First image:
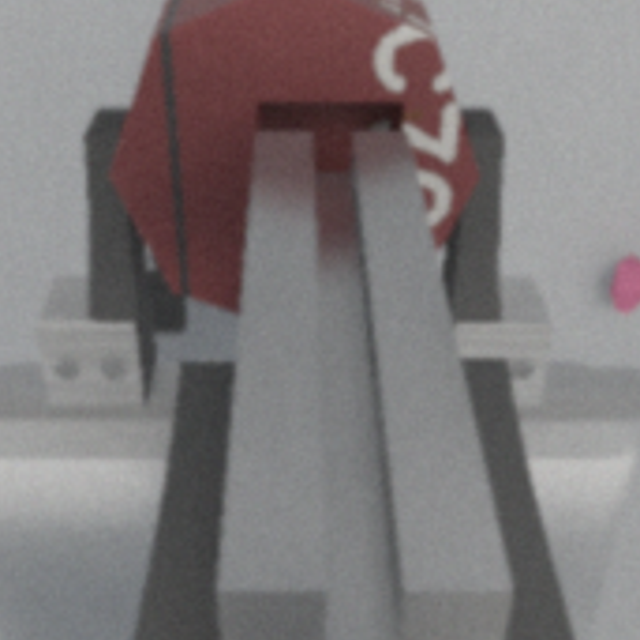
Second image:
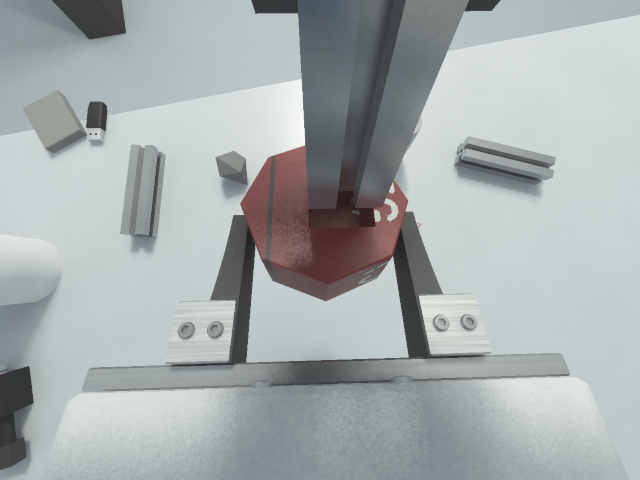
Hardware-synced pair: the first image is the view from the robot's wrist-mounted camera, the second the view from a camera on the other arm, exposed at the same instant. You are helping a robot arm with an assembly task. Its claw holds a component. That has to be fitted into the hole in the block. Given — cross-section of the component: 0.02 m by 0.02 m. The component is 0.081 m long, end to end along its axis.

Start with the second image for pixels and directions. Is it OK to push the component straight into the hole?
Yes. It's lined up and straight, so guide it straight in.
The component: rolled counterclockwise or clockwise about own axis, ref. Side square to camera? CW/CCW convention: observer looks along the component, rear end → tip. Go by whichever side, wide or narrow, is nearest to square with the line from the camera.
Counterclockwise
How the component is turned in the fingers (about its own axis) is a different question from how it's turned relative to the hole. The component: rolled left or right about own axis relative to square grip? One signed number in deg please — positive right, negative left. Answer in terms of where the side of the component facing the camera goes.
-1
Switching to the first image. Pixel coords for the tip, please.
[330, 203]
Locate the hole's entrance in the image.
[328, 173]
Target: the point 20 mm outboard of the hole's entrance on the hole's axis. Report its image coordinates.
[332, 236]
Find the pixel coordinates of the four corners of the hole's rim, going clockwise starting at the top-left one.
[256, 101], [404, 101], [395, 238], [259, 238]
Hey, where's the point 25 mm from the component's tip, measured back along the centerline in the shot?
[336, 296]
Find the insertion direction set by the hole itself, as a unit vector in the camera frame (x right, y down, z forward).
[-0.01, -0.63, 0.78]
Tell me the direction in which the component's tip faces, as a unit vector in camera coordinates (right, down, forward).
[-0.01, -0.63, 0.78]
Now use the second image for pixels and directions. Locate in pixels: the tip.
[343, 178]
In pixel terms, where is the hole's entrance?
[340, 199]
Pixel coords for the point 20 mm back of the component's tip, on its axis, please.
[351, 120]
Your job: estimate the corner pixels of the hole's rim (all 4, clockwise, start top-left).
[307, 174], [368, 173], [375, 226], [308, 228]
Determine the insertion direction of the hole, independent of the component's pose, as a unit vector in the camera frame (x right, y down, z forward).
[-0.01, 0.42, 0.91]
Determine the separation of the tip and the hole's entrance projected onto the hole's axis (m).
0.010
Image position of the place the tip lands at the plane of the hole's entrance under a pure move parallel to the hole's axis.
[340, 199]
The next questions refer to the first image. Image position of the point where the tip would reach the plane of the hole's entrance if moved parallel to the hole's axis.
[328, 172]
